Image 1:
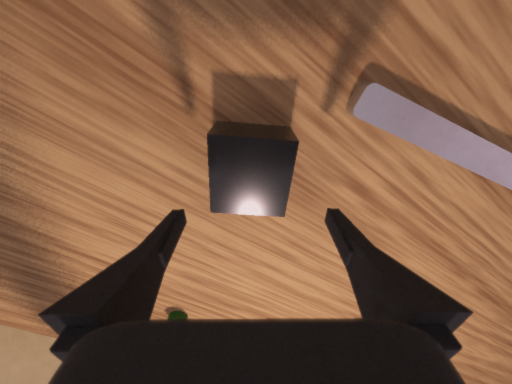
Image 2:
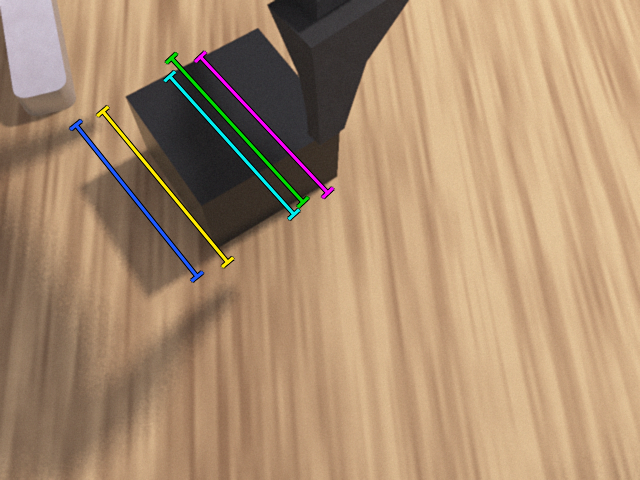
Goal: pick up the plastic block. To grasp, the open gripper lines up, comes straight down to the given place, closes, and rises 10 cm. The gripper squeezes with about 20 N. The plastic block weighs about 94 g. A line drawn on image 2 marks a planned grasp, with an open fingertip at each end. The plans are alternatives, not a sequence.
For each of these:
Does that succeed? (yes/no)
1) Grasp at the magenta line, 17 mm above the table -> yes
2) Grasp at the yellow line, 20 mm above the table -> no
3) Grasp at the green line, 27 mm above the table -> yes
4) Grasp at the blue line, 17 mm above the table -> no
